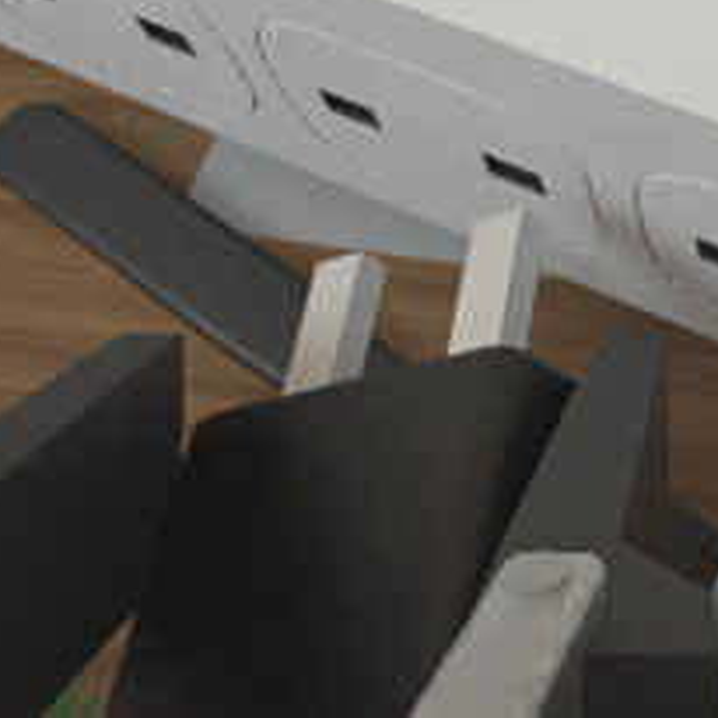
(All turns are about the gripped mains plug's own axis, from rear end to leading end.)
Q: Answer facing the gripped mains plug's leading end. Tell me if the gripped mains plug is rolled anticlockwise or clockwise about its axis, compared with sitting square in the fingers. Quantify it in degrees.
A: Clockwise, 28.2°
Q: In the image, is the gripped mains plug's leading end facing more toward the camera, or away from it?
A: Away
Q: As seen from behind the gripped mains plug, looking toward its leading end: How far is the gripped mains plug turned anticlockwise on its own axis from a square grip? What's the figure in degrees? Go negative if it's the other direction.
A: 28.2
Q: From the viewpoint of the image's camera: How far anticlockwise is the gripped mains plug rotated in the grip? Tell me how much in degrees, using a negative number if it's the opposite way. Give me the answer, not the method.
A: 28.2
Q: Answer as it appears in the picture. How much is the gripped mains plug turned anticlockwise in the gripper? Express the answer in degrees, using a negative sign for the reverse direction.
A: 28.2
